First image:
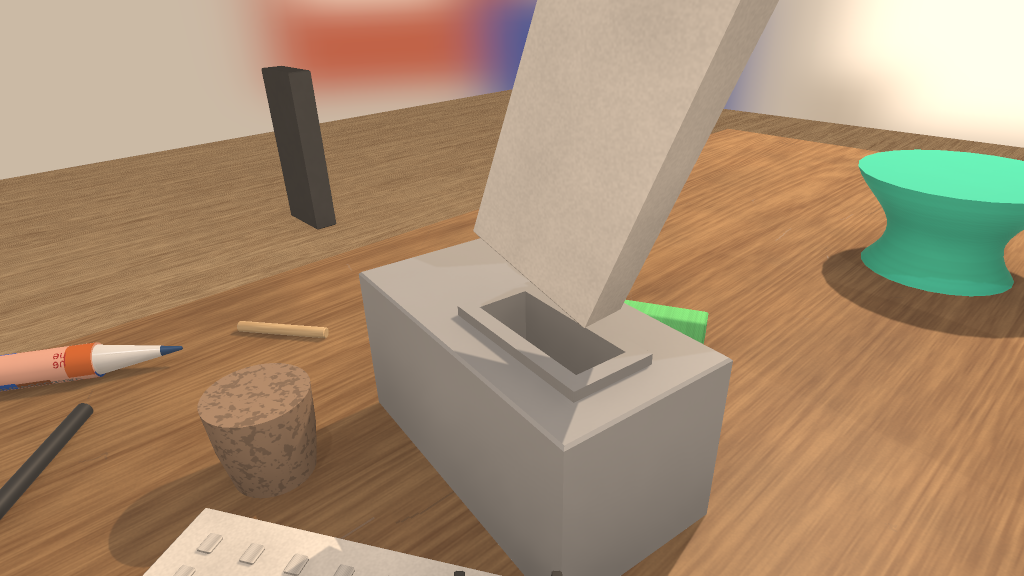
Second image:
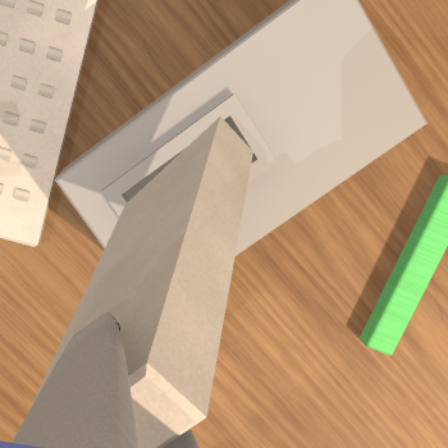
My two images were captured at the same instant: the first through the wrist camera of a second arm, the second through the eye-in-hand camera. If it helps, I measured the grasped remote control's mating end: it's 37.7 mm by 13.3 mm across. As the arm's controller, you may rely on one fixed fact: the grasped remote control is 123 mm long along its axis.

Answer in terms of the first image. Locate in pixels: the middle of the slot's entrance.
[547, 328]

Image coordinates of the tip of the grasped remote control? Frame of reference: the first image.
[543, 272]

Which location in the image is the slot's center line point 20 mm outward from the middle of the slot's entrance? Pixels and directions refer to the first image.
[547, 255]

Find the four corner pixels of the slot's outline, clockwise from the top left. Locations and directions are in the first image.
[479, 307], [525, 291], [625, 352], [576, 375]

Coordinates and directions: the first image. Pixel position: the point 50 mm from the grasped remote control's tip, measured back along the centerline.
[622, 67]

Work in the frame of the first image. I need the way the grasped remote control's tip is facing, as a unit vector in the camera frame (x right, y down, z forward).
[-0.26, 0.75, 0.61]

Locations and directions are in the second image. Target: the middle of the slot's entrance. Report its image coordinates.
[189, 177]

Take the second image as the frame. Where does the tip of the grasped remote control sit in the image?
[187, 177]

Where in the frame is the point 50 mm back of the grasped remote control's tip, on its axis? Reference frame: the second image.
[161, 255]

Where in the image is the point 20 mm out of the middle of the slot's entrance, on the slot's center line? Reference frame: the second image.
[195, 182]

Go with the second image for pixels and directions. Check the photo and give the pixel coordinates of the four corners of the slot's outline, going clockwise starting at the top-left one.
[121, 194], [230, 115], [257, 159], [149, 235]

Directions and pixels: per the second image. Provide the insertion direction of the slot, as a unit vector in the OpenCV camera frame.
[-0.02, -0.31, 0.95]

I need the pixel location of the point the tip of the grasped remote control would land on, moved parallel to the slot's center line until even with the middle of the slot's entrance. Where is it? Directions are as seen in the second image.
[183, 173]

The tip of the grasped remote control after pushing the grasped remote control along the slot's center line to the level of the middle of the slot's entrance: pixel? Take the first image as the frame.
[543, 331]

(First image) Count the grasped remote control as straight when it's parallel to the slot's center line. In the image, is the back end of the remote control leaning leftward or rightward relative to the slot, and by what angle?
Rightward, 17°

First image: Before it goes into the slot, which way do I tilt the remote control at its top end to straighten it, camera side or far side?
Far side

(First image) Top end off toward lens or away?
toward

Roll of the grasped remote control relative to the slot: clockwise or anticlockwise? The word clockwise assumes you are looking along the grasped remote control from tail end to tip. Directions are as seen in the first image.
Anticlockwise

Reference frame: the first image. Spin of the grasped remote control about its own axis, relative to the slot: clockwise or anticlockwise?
Anticlockwise

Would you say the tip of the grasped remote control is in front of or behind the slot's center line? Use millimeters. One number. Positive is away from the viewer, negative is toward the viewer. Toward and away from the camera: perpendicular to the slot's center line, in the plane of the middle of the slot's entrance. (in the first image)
-2

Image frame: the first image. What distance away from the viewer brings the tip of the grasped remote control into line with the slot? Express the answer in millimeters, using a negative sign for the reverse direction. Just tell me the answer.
2

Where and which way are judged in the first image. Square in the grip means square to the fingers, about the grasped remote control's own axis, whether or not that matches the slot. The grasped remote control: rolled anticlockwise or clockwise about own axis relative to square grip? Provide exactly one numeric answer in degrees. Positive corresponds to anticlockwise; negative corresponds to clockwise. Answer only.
8
